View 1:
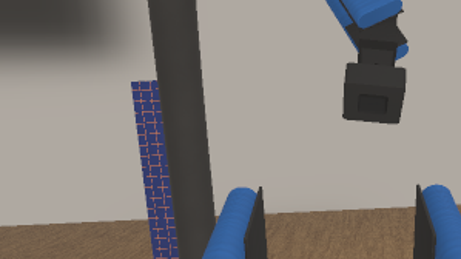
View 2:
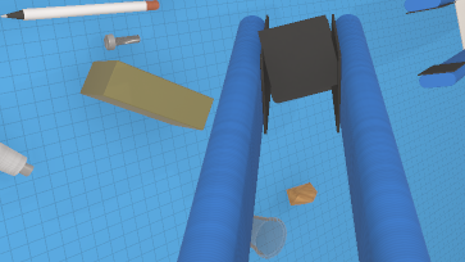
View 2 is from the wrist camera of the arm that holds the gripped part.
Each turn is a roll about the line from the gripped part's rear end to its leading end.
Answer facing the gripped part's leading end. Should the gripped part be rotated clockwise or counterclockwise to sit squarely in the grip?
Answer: counterclockwise
